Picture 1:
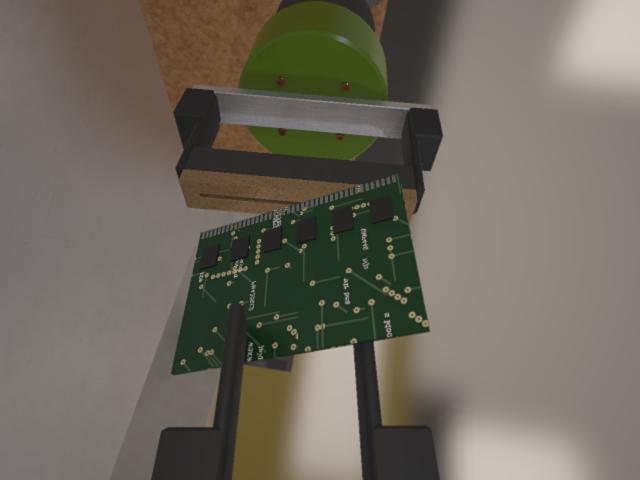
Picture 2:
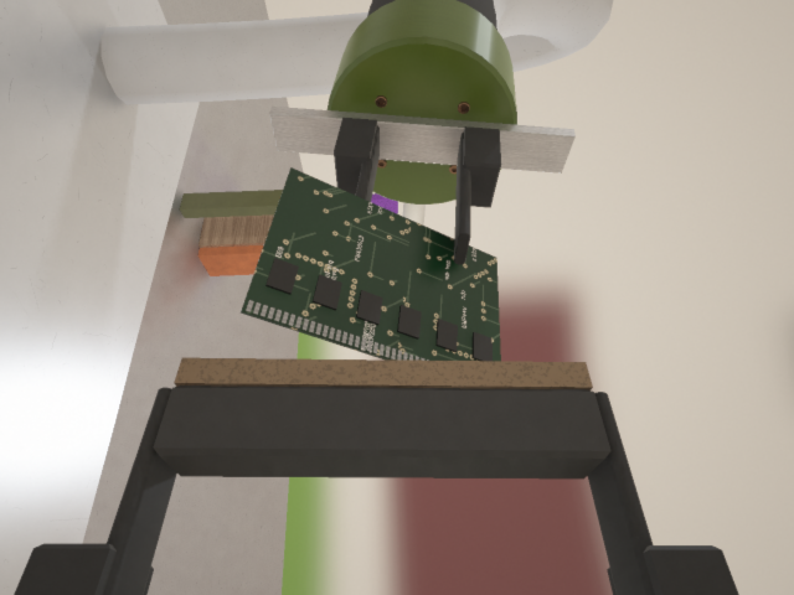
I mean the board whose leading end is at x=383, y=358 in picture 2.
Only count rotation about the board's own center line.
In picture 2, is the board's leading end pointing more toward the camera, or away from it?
toward
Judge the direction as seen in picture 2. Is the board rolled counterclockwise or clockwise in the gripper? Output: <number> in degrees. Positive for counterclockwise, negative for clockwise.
-26
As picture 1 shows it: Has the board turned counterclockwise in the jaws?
yes
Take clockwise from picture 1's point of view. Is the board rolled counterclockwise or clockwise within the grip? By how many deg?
counterclockwise, 26 deg
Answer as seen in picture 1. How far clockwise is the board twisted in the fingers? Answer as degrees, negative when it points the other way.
-26
